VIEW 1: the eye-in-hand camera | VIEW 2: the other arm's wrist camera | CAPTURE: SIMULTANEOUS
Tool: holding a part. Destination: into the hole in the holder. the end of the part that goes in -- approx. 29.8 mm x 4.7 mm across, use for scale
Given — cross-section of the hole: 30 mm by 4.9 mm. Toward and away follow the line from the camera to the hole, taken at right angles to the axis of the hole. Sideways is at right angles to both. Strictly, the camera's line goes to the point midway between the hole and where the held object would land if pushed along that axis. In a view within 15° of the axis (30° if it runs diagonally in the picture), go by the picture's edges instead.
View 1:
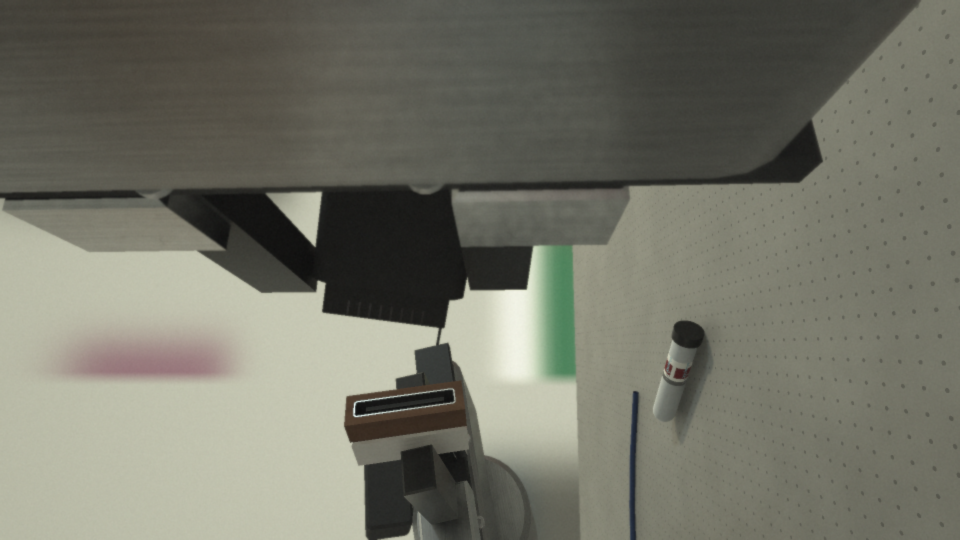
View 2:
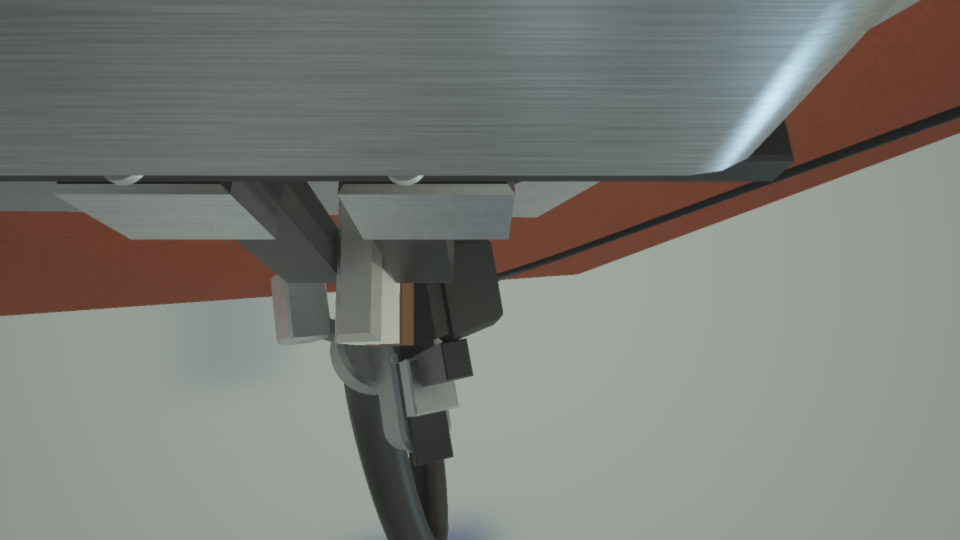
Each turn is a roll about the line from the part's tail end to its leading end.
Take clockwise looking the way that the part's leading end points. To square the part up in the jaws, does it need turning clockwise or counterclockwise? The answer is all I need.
clockwise
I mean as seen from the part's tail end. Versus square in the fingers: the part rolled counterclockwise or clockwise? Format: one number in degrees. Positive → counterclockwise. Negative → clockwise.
10
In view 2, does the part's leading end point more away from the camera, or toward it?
toward
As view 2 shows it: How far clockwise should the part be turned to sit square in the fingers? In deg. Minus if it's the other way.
-10
